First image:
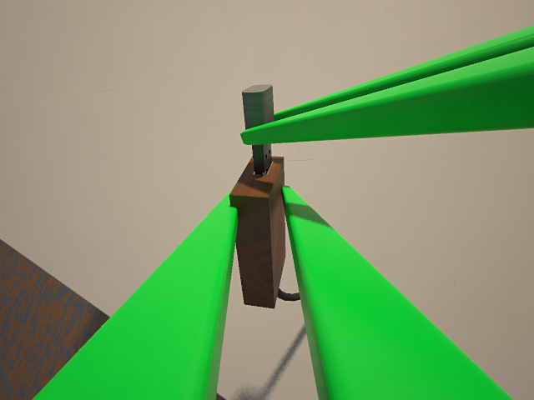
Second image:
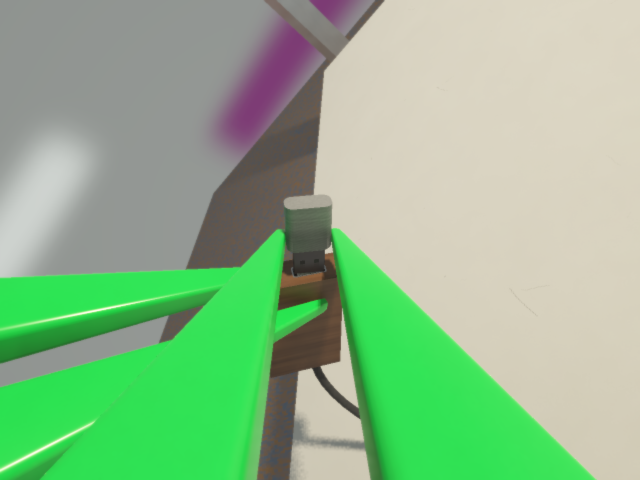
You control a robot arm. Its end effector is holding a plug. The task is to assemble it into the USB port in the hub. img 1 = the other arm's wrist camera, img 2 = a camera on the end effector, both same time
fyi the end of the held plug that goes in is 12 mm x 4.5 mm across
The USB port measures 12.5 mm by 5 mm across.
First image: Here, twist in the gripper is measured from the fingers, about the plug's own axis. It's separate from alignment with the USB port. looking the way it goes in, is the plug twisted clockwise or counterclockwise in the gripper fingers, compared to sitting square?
counterclockwise
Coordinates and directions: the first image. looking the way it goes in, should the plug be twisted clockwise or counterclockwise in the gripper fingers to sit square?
clockwise
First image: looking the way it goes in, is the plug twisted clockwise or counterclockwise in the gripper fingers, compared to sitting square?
counterclockwise
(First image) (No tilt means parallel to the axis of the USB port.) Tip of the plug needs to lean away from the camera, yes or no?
Yes
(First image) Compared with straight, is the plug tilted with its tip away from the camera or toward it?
It's tilted with its tip toward the camera.
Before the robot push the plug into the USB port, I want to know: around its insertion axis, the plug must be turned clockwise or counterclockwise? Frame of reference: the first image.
Counterclockwise
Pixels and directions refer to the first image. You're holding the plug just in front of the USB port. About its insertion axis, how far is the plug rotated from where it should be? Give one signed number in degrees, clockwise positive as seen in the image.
+4°
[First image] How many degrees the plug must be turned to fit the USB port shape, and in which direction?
4° counterclockwise
